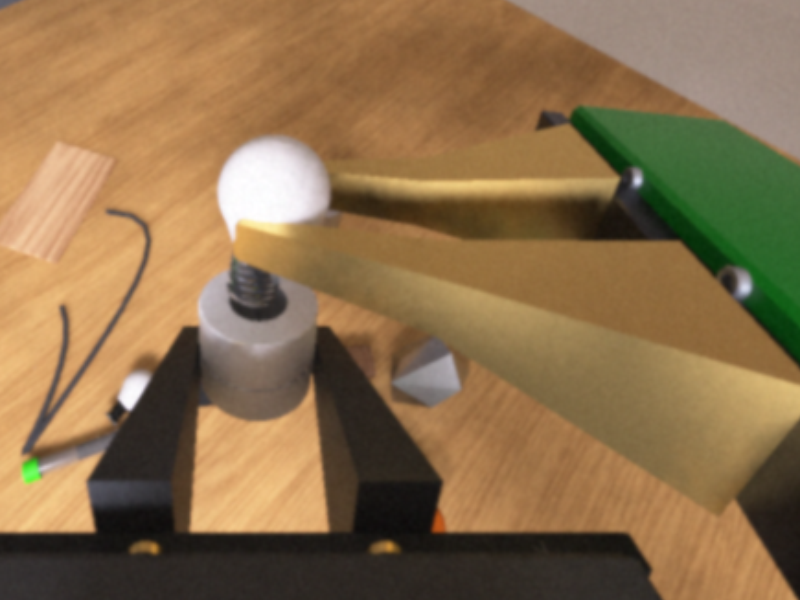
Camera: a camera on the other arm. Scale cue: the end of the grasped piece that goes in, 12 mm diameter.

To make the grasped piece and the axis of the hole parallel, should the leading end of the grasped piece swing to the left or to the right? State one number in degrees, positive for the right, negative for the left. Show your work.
Leading end at (251, 290)
30 mm back along its center line: (277, 173)
If it were straight, that would be at (254, 173)
The difference has a component of 23.7 px to the right
At about 5.0 px/mm, that's 23.7 / 5.0 = 4.7 mm
Its rear end leans asin(4.7 / 30) = 9° that way, so its leading end points to the left
So: +9
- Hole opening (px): (258, 300)
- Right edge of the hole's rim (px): (287, 301)
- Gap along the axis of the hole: 2.6 mm
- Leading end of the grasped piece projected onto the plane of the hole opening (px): (250, 299)
